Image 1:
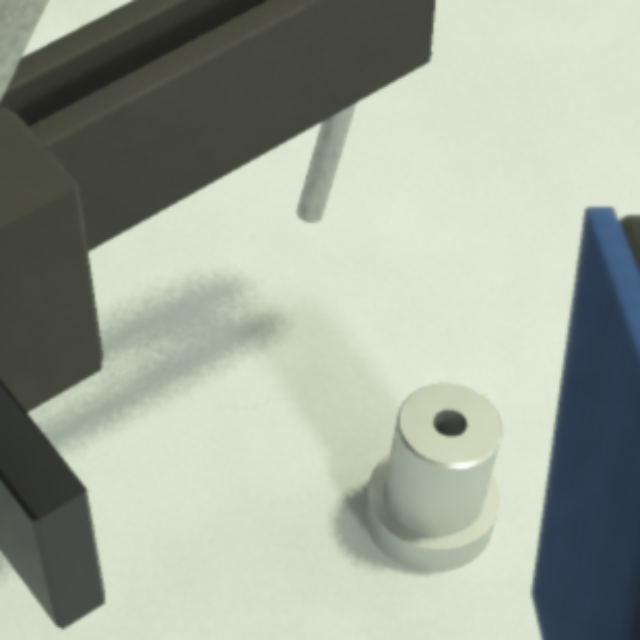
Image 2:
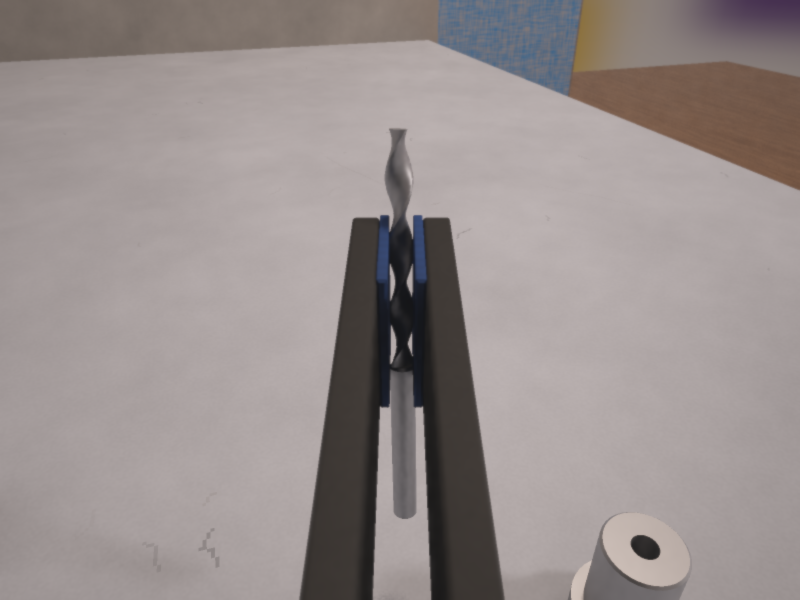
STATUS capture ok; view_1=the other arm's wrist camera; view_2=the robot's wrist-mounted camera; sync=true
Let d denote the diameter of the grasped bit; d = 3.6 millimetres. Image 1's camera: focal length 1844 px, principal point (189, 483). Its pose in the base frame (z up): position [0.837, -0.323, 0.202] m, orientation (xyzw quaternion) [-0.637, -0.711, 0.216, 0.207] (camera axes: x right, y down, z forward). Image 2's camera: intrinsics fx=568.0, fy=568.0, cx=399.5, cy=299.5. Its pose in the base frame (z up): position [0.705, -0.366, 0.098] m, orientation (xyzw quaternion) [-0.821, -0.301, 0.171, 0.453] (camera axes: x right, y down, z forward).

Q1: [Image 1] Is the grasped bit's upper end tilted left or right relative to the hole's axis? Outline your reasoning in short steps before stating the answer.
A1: Leading end at (308, 215)
10 mm back along its center line: (326, 156)
If it were straight, that would be at (314, 161)
The difference has a component of 10.5 px right
At about 7.83 px/mm, that's 10.5 / 7.83 = 1.3 mm
Its upper end leans asin(1.3 / 10) = 7° that way, so its leading end points left
Answer: Right
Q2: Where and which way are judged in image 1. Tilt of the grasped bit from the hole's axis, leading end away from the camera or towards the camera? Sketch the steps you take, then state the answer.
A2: Leading end at (308, 215)
10 mm back along its center line: (326, 156)
If it were straight, that would be at (314, 161)
The difference has a component of 8.4 px away from the camera
At about 5.65 px/mm, that's 8.4 / 5.65 = 1.5 mm
Its upper end leans asin(1.5 / 10) = 9° that way, so its leading end points towards the camera
Answer: Towards
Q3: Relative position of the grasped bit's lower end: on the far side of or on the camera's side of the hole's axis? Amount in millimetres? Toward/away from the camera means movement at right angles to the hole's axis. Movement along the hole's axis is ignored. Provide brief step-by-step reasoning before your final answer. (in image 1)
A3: Image 1: leading end at (308, 215), hole at (450, 423)
Image 2: leading end at (405, 512), hole at (645, 547)
Let g be the gap along the axis, d the offset away from image 1's camera, and s the offset to the right in image 1
s ≈ -21.8 mm
In image 1 it looks 22.7 mm out along the axis: 0.61 g + 0.79 d + 0.06 s = 22.7
In image 2 it looks -32.4 mm across the axis (right is positive): -0.98 d + 0.18 s = -32.4
Solving: g = 1.7 mm, d = 29.1 mm
Answer: Far side, 29.1 mm
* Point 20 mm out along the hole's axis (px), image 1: (473, 318)
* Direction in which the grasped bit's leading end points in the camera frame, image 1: [-0.18, 0.66, 0.73]
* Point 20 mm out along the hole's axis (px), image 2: (679, 453)
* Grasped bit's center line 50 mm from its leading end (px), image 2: (399, 190)
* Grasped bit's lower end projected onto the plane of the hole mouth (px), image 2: (405, 520)
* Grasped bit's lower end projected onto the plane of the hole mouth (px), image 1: (307, 225)
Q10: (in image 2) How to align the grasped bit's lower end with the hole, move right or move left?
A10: Right
